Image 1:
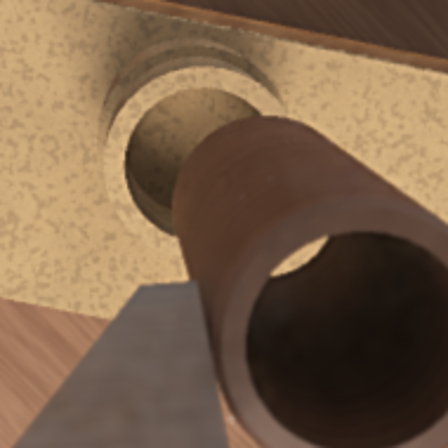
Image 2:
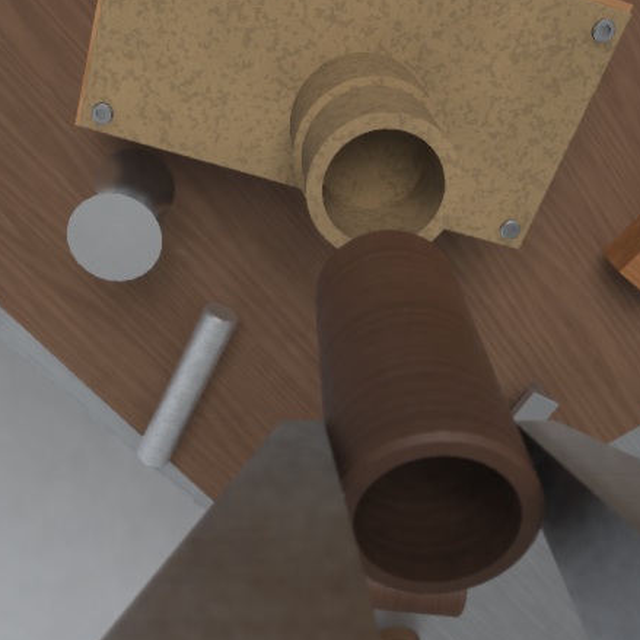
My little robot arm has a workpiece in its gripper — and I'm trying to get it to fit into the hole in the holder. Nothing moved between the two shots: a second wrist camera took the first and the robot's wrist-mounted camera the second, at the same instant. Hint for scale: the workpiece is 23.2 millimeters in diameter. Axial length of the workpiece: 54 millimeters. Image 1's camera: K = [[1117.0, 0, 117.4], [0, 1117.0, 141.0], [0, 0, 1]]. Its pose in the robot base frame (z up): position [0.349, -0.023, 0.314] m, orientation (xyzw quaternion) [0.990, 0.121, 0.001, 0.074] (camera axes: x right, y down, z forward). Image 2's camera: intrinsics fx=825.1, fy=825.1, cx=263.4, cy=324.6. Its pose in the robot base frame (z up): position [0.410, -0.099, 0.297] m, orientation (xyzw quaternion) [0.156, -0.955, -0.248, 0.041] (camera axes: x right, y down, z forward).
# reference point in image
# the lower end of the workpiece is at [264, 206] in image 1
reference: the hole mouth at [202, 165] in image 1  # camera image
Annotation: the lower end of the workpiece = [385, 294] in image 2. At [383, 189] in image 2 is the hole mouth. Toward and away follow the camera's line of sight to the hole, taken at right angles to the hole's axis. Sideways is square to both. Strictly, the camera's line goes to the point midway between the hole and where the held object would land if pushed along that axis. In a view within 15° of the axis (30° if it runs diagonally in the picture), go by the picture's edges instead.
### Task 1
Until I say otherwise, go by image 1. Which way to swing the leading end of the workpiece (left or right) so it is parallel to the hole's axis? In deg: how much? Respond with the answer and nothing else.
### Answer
1 degree right
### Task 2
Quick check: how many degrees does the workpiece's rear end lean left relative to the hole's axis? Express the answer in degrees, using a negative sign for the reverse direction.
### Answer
-1
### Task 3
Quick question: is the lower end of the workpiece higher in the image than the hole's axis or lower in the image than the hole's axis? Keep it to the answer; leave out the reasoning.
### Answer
Higher
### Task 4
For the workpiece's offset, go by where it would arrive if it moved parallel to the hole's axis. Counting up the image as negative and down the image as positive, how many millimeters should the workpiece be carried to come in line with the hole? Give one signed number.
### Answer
+2 mm
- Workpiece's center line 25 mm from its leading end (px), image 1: [297, 254]
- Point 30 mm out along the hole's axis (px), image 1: [215, 201]
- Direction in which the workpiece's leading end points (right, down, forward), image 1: [-0.01, -0.14, 0.99]
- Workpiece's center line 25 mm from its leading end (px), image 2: [404, 377]
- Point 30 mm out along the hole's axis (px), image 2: [404, 246]
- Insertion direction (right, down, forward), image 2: [0.00, -0.49, 0.87]
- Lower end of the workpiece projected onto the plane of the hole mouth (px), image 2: [358, 198]
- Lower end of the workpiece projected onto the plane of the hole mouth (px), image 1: [232, 150]
